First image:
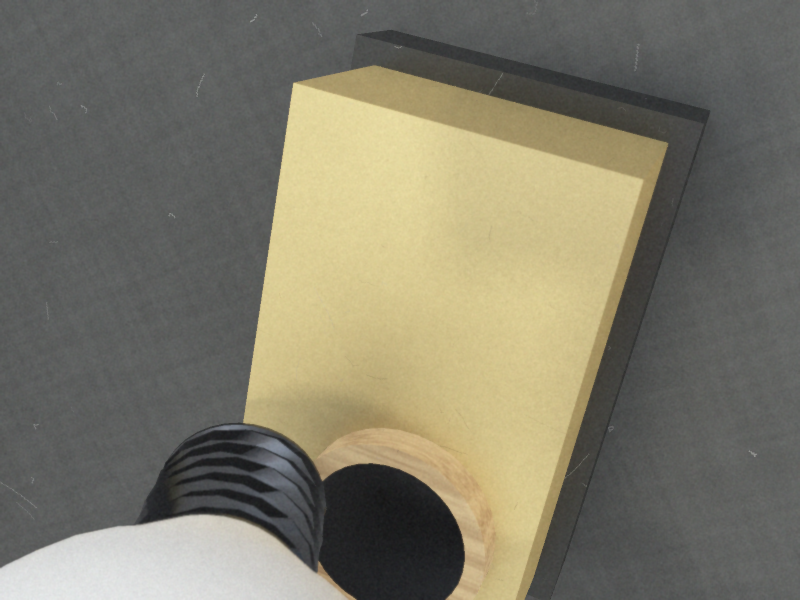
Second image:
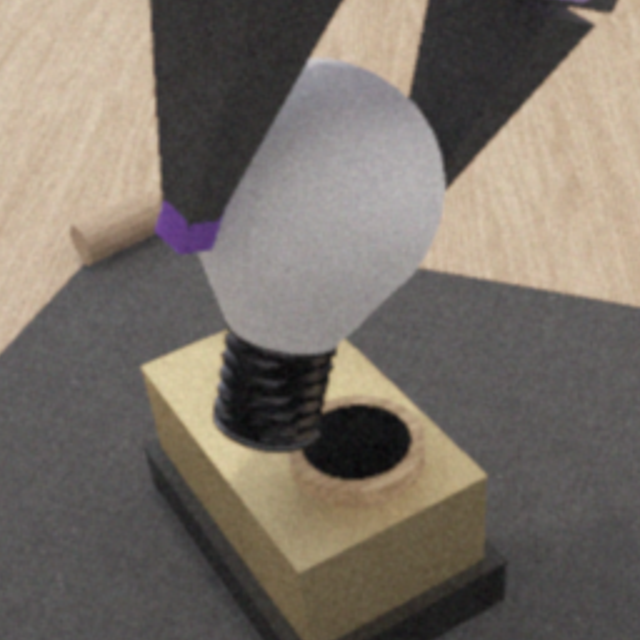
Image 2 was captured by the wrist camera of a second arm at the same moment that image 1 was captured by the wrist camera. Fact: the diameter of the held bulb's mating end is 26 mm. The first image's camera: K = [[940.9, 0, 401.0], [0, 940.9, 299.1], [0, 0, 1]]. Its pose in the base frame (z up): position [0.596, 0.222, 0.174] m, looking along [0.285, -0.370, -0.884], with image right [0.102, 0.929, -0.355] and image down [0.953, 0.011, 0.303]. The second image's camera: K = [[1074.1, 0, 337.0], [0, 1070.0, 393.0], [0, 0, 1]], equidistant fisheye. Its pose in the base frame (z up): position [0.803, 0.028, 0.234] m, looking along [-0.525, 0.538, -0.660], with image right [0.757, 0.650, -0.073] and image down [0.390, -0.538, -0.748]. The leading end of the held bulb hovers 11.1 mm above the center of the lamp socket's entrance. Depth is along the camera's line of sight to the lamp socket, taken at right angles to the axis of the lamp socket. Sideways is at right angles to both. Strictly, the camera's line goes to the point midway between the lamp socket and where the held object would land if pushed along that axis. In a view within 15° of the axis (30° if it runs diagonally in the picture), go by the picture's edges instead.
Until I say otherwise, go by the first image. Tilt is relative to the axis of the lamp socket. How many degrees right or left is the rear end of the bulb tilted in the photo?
17.2° right.
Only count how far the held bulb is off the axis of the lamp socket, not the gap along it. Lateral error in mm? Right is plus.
-21.2 mm
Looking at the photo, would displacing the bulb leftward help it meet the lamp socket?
No
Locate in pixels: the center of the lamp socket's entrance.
(383, 540)
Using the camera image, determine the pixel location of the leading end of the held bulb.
(242, 494)
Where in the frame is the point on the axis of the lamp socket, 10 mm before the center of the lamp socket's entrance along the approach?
(359, 575)
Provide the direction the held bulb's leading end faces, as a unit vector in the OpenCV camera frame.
[0.00, -0.34, 0.94]
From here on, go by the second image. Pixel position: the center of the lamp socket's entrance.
(356, 440)
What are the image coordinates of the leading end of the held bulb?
(264, 426)
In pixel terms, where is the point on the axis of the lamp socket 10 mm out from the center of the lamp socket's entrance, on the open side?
(353, 410)
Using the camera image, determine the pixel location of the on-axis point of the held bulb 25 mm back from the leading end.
(283, 330)
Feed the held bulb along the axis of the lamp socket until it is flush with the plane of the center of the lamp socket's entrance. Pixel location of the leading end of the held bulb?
(269, 459)
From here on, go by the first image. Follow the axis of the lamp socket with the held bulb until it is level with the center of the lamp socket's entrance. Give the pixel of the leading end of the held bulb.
(277, 461)
